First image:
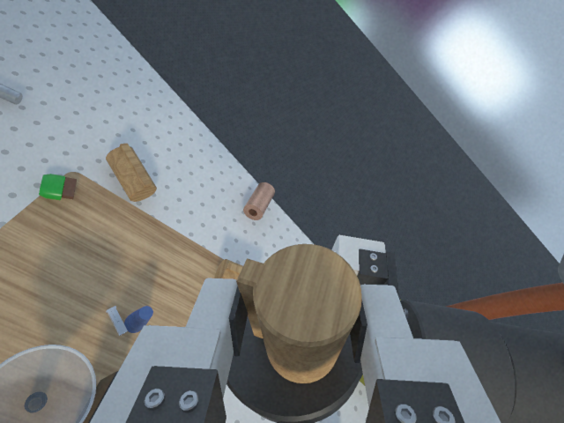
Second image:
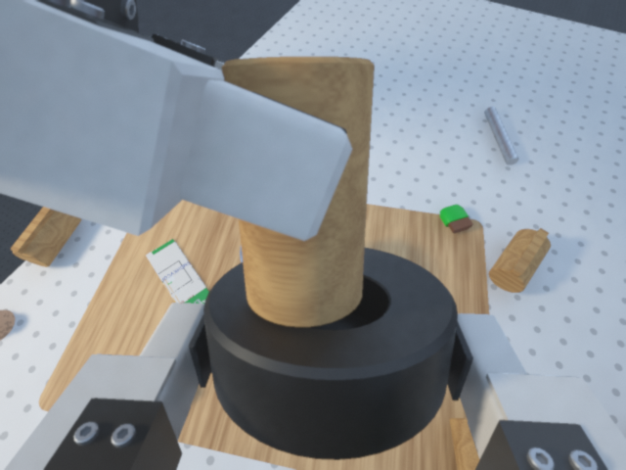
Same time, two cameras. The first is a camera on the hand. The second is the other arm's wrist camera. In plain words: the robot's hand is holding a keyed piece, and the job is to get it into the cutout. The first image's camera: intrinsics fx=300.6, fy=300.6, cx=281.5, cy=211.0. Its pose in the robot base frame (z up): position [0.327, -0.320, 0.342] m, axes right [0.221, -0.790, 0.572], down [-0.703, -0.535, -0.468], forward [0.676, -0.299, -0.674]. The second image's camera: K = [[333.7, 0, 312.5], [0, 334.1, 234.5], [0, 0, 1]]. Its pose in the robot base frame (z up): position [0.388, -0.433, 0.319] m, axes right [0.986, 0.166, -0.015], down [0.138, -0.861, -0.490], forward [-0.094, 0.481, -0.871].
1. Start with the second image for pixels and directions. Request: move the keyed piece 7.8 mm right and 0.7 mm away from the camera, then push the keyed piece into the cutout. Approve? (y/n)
No. Swing the keyed piece's back end 4 deg away from the camera, pivoting on its tip. Roll it 16 deg counterclockwise, as seen from its back end. Then make that move, and push it straight in.
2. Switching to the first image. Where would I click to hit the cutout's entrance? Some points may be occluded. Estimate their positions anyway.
(301, 326)
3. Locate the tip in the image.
(301, 342)
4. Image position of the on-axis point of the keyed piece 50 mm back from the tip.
(305, 300)
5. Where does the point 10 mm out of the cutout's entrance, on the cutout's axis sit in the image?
(300, 318)
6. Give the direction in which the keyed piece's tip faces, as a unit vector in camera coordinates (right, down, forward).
[0.03, 0.62, 0.78]
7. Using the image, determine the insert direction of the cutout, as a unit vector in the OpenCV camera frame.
[0.10, 0.62, 0.77]
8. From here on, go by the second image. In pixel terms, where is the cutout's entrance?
(331, 294)
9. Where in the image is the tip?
(304, 292)
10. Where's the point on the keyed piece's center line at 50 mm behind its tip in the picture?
(299, 108)
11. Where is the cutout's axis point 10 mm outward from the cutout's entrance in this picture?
(331, 263)
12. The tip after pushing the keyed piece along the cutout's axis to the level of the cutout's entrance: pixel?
(304, 296)
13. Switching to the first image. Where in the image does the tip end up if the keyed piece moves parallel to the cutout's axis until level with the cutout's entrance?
(302, 343)
